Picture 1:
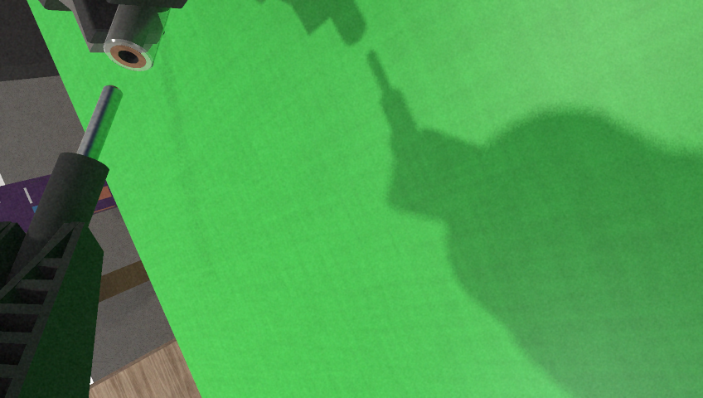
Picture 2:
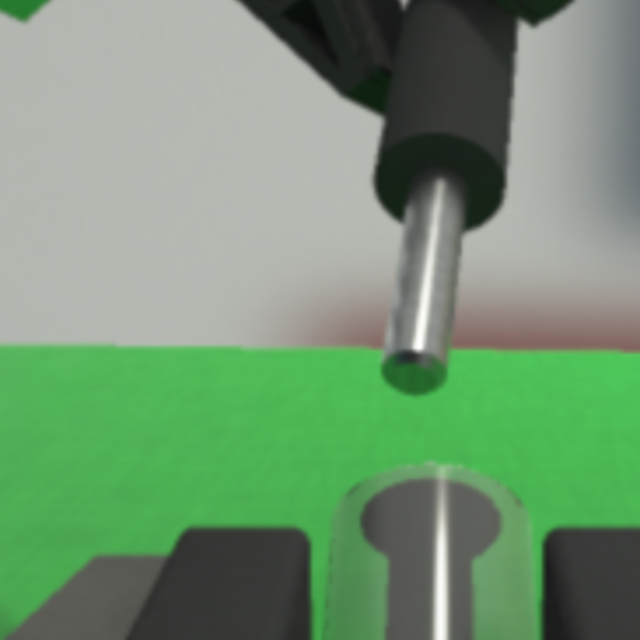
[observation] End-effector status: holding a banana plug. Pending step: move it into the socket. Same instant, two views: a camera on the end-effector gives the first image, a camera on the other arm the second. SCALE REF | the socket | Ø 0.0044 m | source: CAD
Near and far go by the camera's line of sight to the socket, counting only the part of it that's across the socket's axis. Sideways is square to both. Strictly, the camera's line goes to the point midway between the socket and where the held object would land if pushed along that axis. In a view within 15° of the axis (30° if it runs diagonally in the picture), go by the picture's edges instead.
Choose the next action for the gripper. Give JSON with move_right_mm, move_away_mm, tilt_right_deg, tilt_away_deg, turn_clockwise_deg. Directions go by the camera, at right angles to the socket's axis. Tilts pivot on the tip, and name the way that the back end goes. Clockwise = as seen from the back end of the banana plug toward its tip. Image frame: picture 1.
{"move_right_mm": 0.6, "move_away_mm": 1.2, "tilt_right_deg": 2, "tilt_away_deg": -4, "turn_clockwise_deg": 0}
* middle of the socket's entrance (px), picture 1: (128, 56)
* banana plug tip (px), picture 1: (114, 88)
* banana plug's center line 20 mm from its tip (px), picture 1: (81, 171)
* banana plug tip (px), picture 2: (413, 380)
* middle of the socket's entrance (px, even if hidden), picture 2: (430, 524)
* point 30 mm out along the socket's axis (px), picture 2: (435, 179)
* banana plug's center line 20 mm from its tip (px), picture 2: (441, 167)
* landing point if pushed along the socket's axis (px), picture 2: (409, 515)
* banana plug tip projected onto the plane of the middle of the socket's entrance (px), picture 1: (126, 52)
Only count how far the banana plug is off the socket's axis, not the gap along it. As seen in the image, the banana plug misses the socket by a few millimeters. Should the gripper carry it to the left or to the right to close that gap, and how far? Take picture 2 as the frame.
To the right, 1.2 mm
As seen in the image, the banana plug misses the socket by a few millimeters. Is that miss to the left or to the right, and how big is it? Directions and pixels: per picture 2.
To the left, 1.2 mm
